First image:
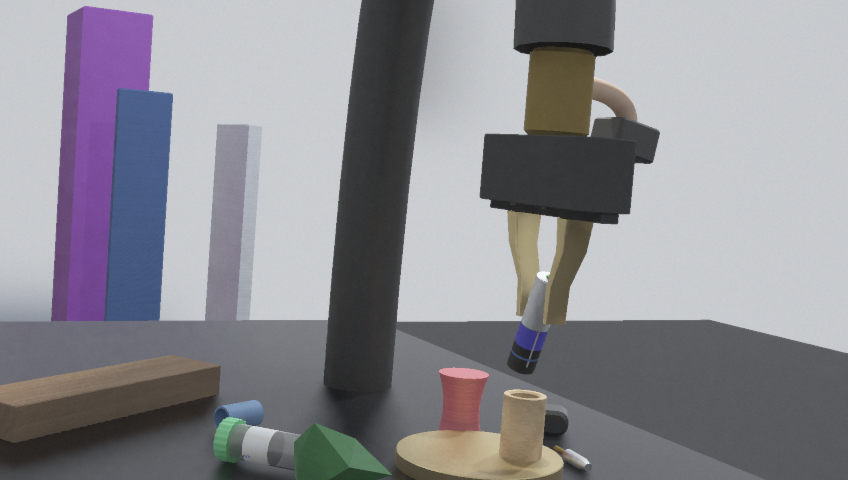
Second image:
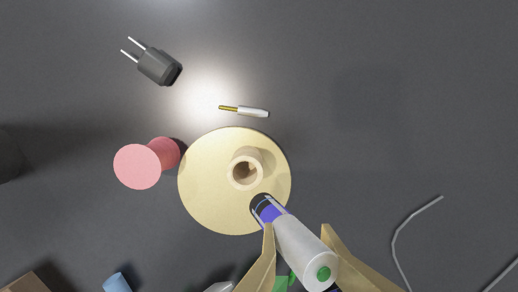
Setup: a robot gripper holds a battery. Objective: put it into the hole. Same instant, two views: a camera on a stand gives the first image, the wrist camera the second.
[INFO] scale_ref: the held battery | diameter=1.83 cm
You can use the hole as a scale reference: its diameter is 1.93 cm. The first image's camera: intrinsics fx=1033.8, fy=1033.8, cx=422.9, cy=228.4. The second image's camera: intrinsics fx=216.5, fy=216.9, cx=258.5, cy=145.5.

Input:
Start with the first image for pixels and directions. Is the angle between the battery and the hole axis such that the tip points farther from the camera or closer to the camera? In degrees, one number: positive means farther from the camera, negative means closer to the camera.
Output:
17
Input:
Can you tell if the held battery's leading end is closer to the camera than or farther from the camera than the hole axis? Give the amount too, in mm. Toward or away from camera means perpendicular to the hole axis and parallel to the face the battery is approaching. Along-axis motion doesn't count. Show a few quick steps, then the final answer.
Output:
The first image: tip at [520, 367], hole at [525, 394]
The second image: tip at [261, 205], hole at [244, 173]
Let g be the gap along the axis, d the offset away from the first image's camera, and s the offset to the right in the first image
s ≈ -4.7 mm
In the first image it looks 17.0 mm out along the axis: 0.98 g + 0.21 d = 17.0
In the second image it looks 15.0 mm across the axis (right is positive): -0.9 d + 0.43 s = 15.0
Solving: g = 21.4 mm, d = -18.9 mm
Final answer: 18.9 mm closer
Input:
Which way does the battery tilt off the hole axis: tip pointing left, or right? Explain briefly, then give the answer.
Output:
Tip at [520, 367]
50 mm back along its center line: [543, 299]
If it were straight, that would be at [526, 289]
The difference has a component of 17.5 px right
At about 1.6 px/mm, that's 17.5 / 1.6 = 10.9 mm
Its back end leans asin(10.9 / 50) = 13° that way, so its tip points left
Final answer: Left
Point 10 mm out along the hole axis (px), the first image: [526, 379]
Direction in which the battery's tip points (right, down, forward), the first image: [-0.26, 0.89, 0.37]
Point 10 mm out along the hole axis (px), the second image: [244, 178]
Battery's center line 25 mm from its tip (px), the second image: [278, 223]
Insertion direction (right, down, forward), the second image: [-0.01, -0.19, 0.98]
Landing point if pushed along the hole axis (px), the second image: [261, 192]
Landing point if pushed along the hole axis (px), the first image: [517, 400]
